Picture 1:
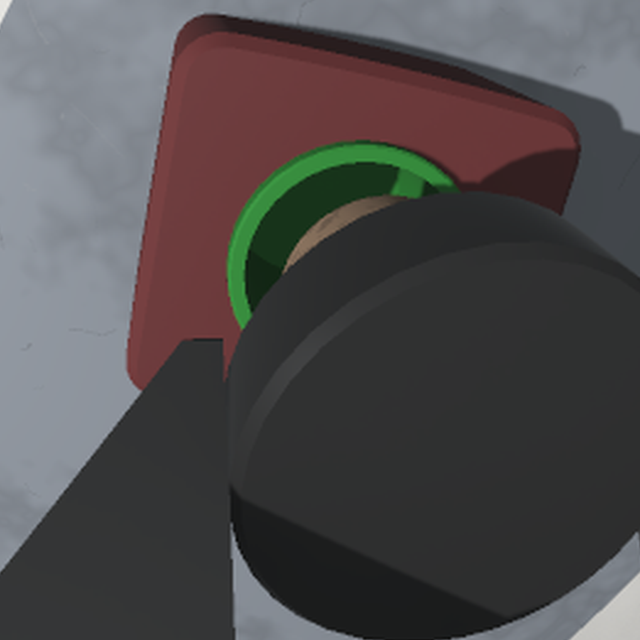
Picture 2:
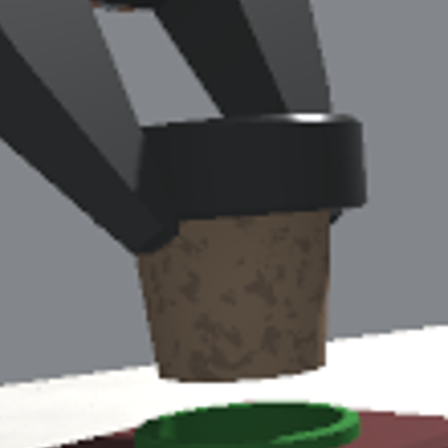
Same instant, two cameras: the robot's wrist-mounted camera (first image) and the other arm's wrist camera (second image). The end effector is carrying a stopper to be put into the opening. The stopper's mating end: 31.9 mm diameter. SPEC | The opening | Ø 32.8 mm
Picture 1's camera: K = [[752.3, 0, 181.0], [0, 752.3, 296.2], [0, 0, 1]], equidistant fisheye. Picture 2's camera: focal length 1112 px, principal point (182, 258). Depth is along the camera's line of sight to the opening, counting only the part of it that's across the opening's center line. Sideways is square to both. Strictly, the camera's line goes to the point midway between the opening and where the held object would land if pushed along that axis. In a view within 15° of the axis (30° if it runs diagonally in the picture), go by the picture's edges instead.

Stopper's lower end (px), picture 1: (381, 295)
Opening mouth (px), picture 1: (359, 274)
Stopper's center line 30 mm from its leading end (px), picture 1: (452, 426)
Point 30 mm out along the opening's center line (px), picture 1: (417, 386)
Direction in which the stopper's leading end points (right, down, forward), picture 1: [0.00, -0.42, 0.91]
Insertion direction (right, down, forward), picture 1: [0.00, -0.42, 0.91]
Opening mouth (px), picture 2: (245, 420)
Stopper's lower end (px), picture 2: (241, 369)
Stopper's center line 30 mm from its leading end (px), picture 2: (227, 187)
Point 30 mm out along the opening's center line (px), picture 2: (232, 240)
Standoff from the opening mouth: 8.7 mm
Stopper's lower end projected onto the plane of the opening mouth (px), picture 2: (245, 422)
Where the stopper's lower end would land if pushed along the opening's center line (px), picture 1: (367, 269)

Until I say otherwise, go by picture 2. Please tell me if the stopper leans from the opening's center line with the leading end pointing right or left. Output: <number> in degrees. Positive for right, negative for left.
0

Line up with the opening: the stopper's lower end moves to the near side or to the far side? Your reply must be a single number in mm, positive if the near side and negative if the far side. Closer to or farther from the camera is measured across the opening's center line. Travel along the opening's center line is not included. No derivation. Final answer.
-1.4
